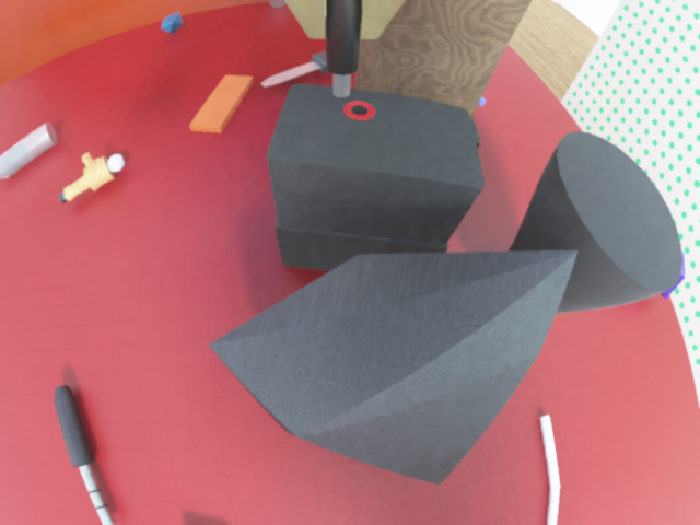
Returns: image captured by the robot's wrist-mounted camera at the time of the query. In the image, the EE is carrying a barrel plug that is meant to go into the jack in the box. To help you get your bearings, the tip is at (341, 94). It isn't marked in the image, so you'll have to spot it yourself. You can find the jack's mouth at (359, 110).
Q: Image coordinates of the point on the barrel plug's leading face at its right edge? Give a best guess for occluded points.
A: (347, 95)
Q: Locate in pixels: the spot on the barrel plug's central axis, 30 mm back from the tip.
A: (343, 12)
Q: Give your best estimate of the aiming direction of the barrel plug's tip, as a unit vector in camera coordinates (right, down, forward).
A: [-0.04, 0.43, 0.90]
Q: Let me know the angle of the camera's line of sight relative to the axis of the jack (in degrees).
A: 53 deg
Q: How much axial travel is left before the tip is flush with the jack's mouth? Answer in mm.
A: 3 mm
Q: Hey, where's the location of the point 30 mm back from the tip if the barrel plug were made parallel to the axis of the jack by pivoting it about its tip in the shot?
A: (349, 12)
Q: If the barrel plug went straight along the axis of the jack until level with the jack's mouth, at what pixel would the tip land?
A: (340, 101)
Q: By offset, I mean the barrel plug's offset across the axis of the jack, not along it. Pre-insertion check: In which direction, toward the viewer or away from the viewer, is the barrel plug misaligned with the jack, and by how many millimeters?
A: Away from the viewer, 4 mm
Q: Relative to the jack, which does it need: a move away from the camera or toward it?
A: toward
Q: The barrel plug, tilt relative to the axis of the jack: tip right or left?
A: Right
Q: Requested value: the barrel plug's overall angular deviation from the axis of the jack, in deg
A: 3 deg
